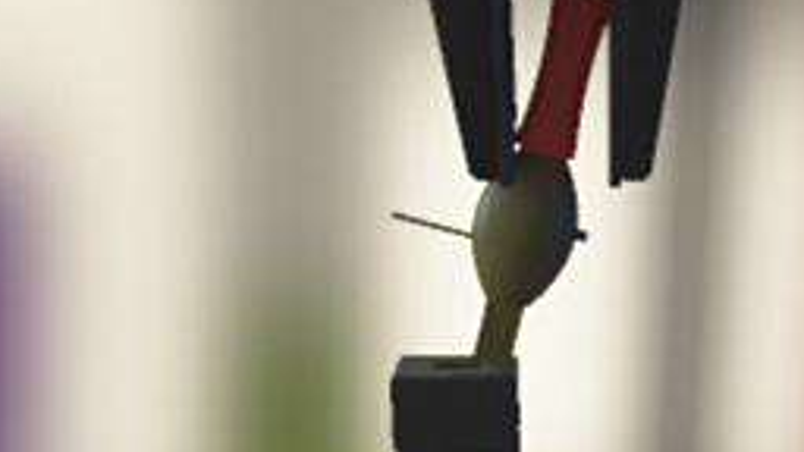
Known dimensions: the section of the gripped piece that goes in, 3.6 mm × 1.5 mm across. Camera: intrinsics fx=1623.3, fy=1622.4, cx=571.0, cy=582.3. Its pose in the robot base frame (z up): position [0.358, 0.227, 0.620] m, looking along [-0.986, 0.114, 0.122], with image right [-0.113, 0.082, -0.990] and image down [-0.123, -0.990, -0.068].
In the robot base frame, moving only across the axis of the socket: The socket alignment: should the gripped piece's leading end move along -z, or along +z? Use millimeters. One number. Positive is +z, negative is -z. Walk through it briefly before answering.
Move right ≈ -3.2 mm, along [-0.17, 0.11, -0.98]
Move to the far side ≈ 2.5 mm, along [-0.87, 0.45, 0.20]
z: -3.2 × -0.98 + 2.5 × 0.2 = 3.6 mm
Answer: +3.6

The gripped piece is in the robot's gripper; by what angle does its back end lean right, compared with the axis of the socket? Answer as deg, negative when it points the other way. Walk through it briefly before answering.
Tip at [490, 363]
30 mm back along its center line: [574, 31]
If it were straight, that would be at [482, 19]
The difference has a component of 91.7 px right
At about 11.63 px/mm, that's 91.7 / 11.63 = 7.9 mm
Its back end leans asin(7.9 / 30) = 15° that way, so its tip points left
Answer: +15

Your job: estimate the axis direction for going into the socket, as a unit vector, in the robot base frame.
[-0.46, -0.89, -0.02]

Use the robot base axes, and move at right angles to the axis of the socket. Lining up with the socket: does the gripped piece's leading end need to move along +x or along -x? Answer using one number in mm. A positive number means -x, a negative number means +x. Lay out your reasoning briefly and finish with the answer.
Move right ≈ -3.2 mm, along [-0.17, 0.11, -0.98]
Move to the far side ≈ 2.5 mm, along [-0.87, 0.45, 0.20]
x: -3.2 × -0.17 + 2.5 × -0.87 = -1.6 mm
Answer: +1.6

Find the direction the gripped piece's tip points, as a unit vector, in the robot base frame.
[-0.40, -0.89, 0.23]

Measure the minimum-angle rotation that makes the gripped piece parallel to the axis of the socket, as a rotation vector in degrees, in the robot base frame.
[13, -7, -3]

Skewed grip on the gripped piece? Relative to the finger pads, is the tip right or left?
Left

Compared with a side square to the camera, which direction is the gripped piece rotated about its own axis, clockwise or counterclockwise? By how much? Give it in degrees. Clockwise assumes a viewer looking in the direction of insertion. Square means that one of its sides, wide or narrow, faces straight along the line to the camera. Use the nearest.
Hard to tell from this view: somewhere between 20° clockwise and 17° counterclockwise. I'd look again from closer, or from another side.

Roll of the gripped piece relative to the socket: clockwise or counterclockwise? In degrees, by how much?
Hard to tell from this view: somewhere between 30° clockwise and 7° counterclockwise. I'd look again from closer, or from another side.

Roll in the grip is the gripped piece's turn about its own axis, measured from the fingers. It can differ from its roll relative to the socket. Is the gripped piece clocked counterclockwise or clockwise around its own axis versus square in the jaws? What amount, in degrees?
Hard to tell from this view: probably between 12° clockwise and 25° counterclockwise. A closer look or another angle would help.

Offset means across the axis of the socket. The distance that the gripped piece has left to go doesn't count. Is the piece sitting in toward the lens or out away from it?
in

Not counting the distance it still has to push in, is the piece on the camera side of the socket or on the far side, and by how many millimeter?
On the camera side, 2.5 mm.

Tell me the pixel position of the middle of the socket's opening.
[456, 365]

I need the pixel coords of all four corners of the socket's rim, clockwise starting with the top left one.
[435, 362], [478, 362], [477, 367], [433, 367]

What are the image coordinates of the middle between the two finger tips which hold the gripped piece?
[561, 151]

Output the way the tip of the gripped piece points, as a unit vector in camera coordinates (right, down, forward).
[-0.26, 0.91, 0.32]

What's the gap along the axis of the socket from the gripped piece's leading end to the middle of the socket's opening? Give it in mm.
0.6 mm

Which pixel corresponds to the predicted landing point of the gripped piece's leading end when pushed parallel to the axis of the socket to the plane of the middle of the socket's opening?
[490, 370]
